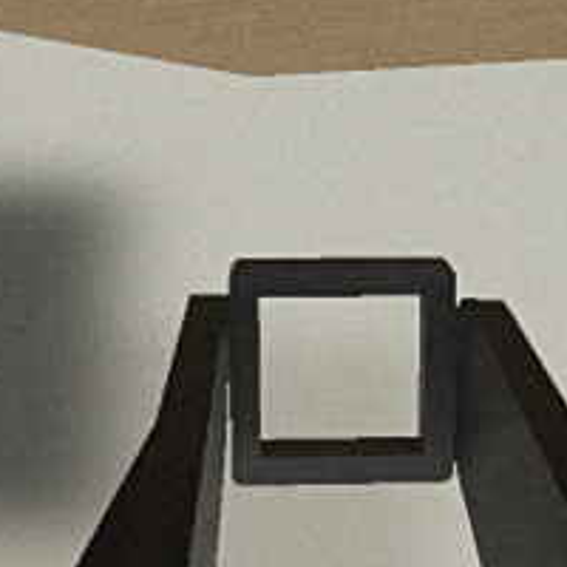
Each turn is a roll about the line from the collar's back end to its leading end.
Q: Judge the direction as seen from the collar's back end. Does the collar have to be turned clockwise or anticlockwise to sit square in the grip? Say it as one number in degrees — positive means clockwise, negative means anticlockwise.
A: +2
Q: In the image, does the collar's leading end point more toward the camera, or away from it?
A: away
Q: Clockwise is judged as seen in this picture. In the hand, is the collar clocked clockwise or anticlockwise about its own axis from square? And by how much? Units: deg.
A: anticlockwise, 2°
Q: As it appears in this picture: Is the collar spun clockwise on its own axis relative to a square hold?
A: no
